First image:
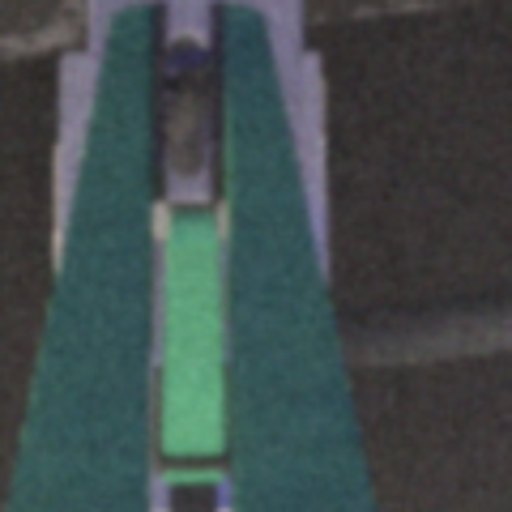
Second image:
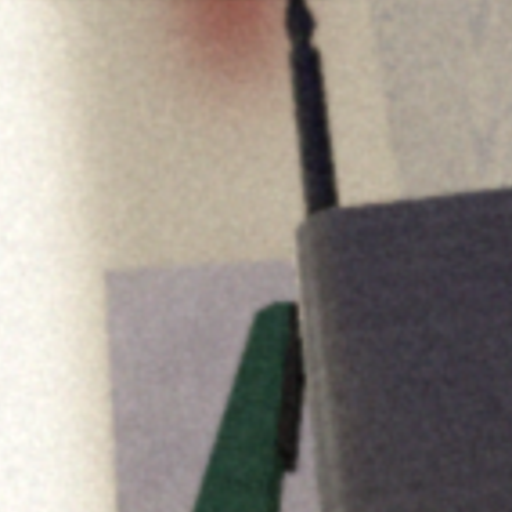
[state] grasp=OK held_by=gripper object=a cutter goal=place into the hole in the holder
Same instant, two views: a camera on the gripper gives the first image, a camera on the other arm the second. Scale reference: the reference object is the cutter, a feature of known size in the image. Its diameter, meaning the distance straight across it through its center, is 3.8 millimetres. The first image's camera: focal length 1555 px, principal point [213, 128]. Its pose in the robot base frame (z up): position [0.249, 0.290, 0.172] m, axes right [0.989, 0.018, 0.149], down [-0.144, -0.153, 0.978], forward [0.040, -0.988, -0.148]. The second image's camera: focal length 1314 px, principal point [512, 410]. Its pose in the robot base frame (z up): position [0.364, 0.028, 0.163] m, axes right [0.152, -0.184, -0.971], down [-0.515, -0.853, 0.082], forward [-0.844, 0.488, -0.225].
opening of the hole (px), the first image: [185, 50]
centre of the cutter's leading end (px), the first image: [187, 161]
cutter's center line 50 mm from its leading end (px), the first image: [187, 66]
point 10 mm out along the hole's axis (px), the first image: [185, 31]
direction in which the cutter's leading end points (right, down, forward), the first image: [-0.02, 0.18, 0.98]
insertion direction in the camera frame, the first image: [-0.01, 0.17, 0.98]
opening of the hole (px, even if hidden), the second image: [476, 276]
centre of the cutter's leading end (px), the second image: [323, 216]
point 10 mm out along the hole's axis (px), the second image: [463, 201]
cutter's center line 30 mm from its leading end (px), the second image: [300, 16]
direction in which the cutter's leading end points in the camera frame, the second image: [0.16, 0.86, -0.49]
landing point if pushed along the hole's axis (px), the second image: [332, 294]
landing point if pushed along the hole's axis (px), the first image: [187, 175]
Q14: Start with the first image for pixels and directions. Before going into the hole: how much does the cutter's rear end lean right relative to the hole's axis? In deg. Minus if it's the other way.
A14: 0
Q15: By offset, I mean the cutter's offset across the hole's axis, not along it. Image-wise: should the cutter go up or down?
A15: Up
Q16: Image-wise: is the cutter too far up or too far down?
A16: Too far down
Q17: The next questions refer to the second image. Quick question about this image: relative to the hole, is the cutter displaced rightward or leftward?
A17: It's displaced leftward.
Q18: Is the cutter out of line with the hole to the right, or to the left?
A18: left
